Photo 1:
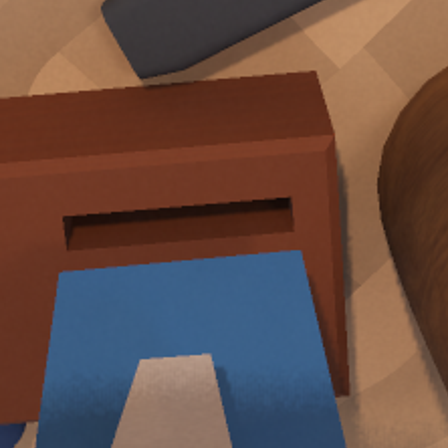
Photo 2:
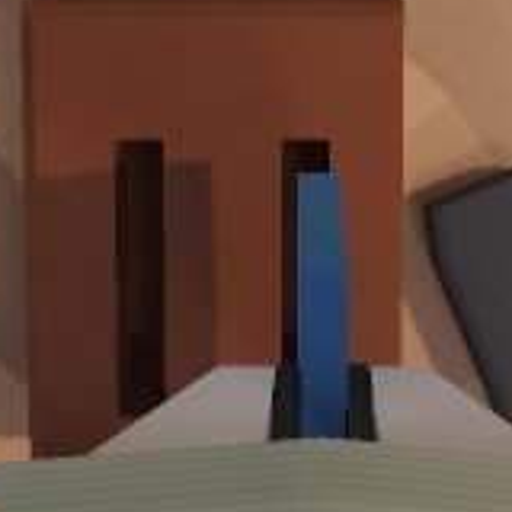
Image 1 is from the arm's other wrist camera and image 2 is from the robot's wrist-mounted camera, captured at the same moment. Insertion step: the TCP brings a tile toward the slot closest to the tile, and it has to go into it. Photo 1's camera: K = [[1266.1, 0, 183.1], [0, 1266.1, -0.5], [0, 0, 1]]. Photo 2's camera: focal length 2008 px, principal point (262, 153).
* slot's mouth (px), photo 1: (178, 224)
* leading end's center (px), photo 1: (181, 274)
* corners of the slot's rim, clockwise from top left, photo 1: (62, 216), (291, 196), (294, 231), (66, 251)
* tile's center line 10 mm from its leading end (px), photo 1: (183, 318)
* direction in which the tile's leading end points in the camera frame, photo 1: [-0.02, -0.30, 0.95]
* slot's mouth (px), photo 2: (305, 280)
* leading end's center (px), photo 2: (317, 318)
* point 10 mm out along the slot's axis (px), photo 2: (304, 301)
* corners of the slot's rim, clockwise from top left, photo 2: (280, 138), (330, 138), (329, 418), (281, 418)
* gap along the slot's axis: 15.3 mm
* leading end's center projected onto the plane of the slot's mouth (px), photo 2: (317, 284)
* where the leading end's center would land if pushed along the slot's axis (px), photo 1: (180, 215)
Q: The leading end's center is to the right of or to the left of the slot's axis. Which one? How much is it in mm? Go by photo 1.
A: 0.3 mm right
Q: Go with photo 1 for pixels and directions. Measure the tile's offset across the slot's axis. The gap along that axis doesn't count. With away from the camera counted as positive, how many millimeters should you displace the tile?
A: 1.3 mm
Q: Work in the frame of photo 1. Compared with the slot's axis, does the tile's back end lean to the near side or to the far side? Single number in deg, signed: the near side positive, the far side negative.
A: 1
